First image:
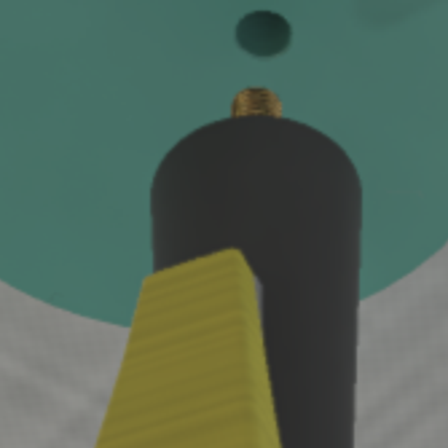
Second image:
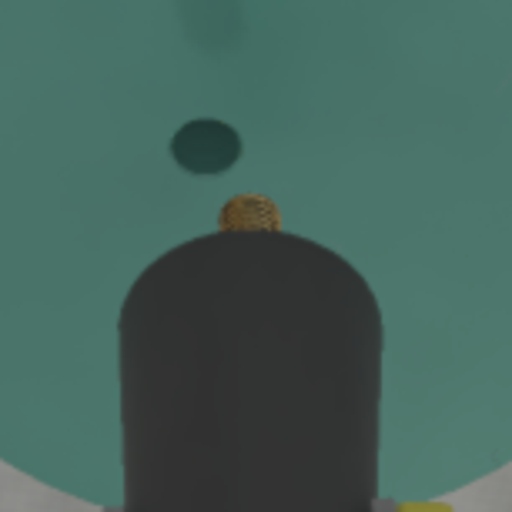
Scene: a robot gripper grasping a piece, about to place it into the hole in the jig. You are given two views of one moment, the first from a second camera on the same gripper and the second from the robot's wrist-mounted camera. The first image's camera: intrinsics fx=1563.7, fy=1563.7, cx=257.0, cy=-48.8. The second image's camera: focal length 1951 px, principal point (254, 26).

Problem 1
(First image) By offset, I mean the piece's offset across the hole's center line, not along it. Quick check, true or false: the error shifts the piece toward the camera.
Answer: False
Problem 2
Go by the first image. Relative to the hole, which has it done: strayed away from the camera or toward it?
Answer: away
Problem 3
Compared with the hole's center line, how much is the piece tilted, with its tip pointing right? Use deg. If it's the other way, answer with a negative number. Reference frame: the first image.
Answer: -2
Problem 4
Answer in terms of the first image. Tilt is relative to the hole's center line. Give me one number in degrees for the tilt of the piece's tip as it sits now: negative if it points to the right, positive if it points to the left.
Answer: +2°
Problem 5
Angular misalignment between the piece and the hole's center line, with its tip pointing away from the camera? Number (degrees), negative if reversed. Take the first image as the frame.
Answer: 1
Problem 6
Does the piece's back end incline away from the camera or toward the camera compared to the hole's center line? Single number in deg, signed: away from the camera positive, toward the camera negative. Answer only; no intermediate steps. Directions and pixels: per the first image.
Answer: -1
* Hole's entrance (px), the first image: (263, 35)
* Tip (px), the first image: (256, 105)
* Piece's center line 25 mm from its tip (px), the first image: (256, 250)
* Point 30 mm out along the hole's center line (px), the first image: (256, 201)
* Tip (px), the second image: (249, 217)
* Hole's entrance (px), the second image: (206, 148)
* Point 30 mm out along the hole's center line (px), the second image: (202, 363)
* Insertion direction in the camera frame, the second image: [-0.01, -0.54, 0.84]
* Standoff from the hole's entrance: 7.7 mm
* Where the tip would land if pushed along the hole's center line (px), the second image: (249, 167)
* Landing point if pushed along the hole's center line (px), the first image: (257, 67)
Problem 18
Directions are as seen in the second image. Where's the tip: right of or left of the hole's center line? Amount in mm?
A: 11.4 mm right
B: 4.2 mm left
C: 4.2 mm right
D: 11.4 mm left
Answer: C
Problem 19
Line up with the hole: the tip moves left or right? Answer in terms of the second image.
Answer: Left
